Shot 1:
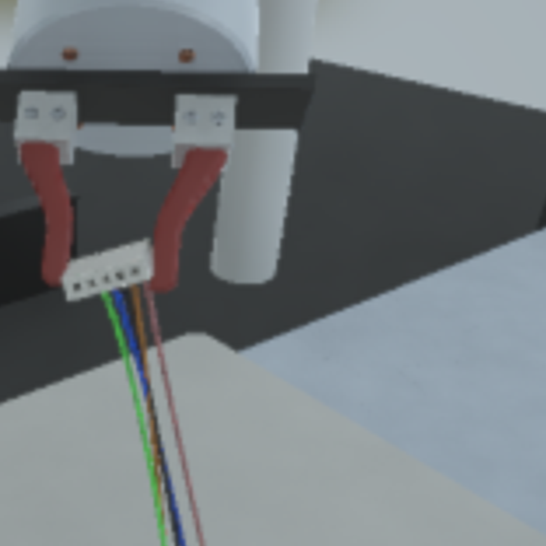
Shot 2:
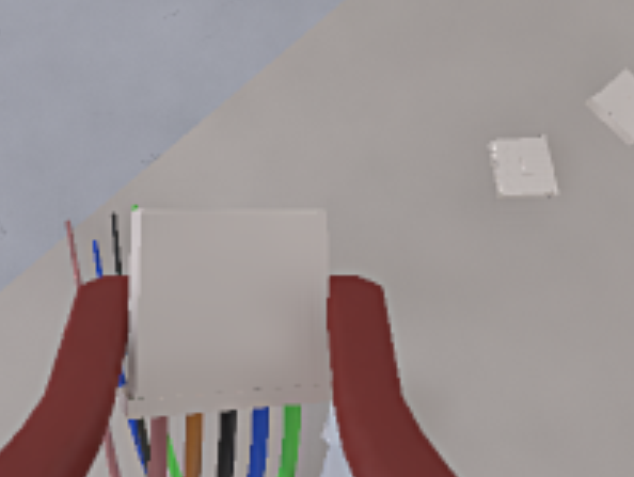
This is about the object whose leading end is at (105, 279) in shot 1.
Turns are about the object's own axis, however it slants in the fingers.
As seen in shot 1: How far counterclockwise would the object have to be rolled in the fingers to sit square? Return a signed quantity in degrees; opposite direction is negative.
-19
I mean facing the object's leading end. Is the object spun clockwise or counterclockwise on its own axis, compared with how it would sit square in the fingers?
Counterclockwise
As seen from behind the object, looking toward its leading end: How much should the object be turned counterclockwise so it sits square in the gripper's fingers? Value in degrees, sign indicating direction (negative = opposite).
19
